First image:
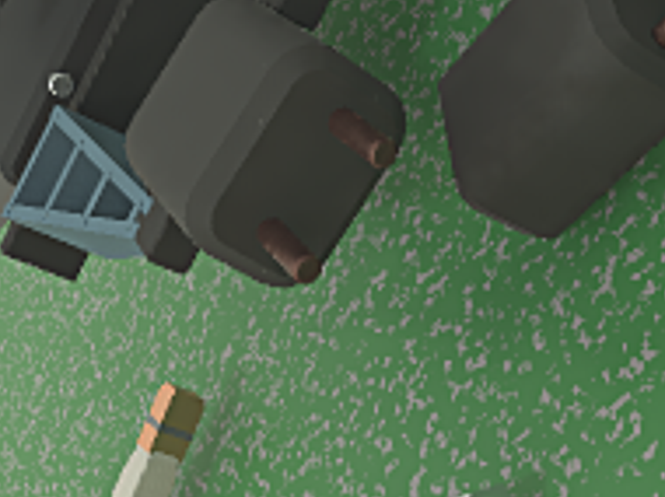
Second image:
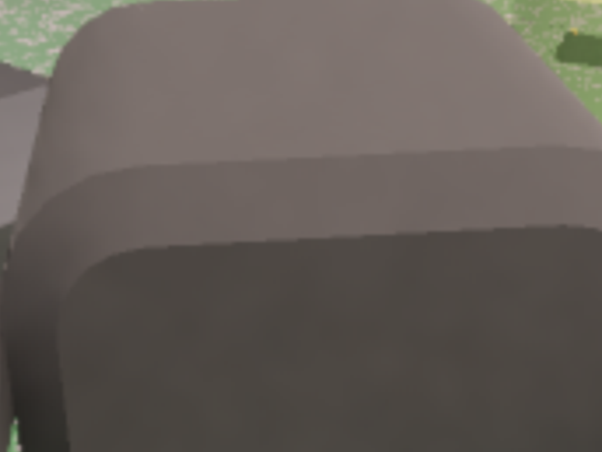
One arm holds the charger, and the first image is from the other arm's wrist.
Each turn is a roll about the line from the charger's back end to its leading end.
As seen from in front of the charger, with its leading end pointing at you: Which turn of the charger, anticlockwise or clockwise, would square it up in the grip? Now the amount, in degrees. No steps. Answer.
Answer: 5° anticlockwise
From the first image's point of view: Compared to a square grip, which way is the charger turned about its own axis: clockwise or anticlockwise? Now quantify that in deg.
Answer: 5° clockwise
